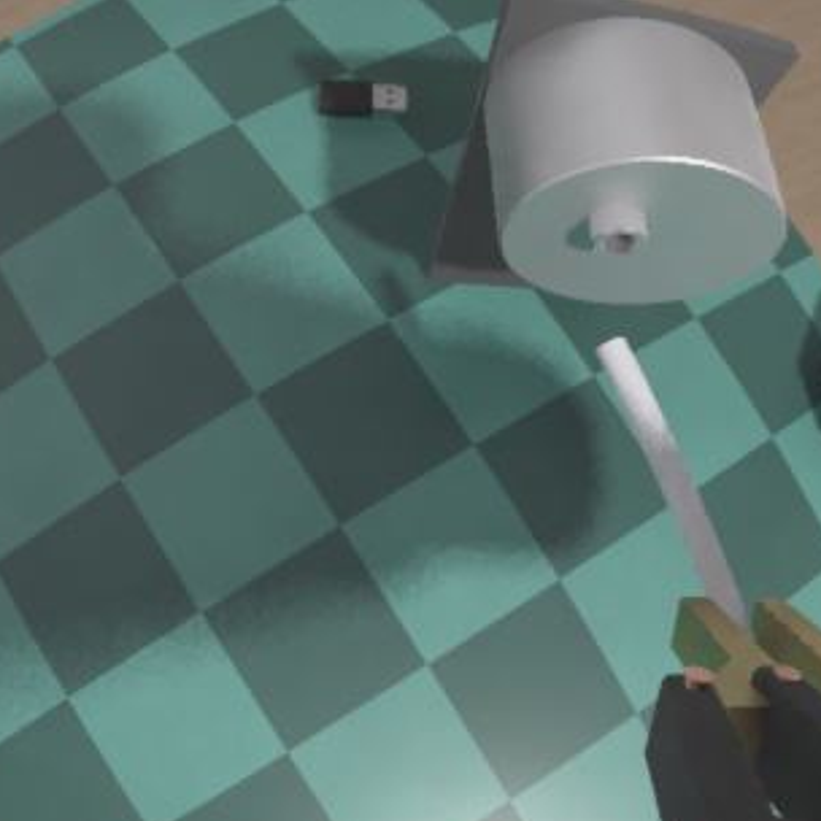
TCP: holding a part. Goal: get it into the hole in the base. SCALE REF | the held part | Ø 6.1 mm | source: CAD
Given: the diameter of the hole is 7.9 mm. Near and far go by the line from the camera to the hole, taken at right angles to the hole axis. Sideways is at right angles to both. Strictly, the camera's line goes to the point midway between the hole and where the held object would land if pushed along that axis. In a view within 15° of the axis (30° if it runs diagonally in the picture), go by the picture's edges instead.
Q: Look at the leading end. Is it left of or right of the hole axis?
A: left

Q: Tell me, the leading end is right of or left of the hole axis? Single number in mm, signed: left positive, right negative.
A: 4.5

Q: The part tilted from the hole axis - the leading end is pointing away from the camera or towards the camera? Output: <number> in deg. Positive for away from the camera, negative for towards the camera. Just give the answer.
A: -11

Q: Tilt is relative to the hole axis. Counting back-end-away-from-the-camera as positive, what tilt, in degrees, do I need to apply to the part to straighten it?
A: -11 degrees

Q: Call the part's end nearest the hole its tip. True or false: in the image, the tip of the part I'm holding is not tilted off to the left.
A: False

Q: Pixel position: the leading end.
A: x=609, y=344

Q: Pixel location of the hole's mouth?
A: x=620, y=244

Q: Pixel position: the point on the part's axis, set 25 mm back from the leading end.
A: x=668, y=467

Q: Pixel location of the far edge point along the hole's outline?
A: x=621, y=253

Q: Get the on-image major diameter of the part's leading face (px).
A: 31

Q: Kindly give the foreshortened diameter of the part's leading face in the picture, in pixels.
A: 6

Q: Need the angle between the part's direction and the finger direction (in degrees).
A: 65

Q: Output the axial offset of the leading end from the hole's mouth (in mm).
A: 21.2

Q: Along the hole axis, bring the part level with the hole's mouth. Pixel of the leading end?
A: x=597, y=246

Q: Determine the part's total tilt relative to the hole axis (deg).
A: 24
